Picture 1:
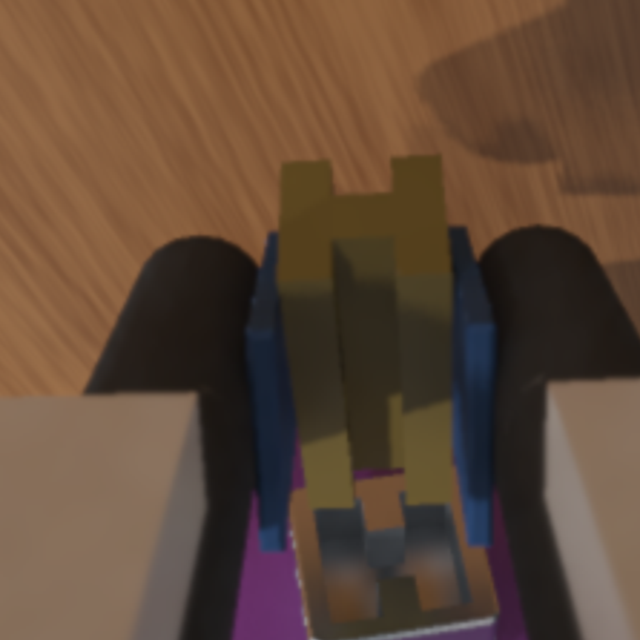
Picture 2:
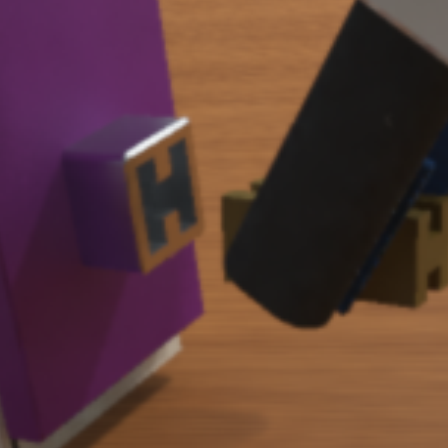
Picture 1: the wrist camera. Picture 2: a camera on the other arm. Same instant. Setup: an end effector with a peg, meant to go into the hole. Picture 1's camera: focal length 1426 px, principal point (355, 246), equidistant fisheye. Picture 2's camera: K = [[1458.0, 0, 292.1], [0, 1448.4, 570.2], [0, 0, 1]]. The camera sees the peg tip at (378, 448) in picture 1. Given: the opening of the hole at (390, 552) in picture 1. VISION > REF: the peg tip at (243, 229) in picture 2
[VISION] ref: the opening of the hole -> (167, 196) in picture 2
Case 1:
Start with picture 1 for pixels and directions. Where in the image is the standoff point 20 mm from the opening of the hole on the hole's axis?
(389, 449)

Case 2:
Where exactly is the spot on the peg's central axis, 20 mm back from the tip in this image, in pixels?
(369, 320)

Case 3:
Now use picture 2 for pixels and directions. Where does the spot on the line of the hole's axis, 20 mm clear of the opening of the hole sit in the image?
(273, 206)

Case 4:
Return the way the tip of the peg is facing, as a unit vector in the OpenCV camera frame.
[-0.89, -0.21, 0.41]

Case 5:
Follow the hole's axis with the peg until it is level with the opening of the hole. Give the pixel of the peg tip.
(173, 221)

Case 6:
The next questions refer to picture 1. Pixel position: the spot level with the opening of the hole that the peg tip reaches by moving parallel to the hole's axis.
(380, 517)

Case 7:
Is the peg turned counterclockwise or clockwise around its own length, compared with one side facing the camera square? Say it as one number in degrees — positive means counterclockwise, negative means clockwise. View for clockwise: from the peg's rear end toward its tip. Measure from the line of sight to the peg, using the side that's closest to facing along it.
-2

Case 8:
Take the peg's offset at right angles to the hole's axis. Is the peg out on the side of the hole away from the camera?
Yes

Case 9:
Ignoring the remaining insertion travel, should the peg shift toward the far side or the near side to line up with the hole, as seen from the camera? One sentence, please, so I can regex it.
It should shift toward the near side.

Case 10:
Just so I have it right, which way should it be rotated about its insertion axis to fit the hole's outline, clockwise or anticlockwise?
Anticlockwise

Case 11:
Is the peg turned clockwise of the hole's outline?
Yes.

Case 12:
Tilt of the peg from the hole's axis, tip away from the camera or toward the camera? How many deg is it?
1° toward

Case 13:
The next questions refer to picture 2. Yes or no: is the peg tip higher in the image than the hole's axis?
no

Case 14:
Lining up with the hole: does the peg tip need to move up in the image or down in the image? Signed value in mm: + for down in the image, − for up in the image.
-4.0
